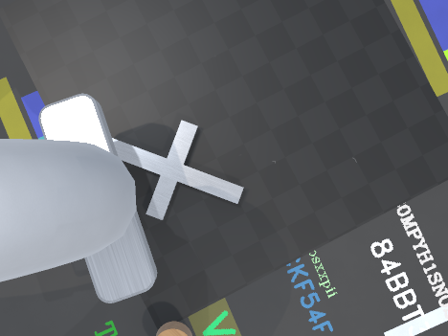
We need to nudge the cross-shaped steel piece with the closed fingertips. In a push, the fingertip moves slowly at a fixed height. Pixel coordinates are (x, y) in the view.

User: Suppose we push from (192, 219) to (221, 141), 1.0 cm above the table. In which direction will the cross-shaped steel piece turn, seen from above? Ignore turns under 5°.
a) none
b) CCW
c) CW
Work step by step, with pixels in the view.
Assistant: In the view, it goes mostly up.
The center of mass is at (172, 170).
The push's line passes right of the center of mass.
Pushing up, right of the center of mass, turns it counterclockwise.
Answer: b
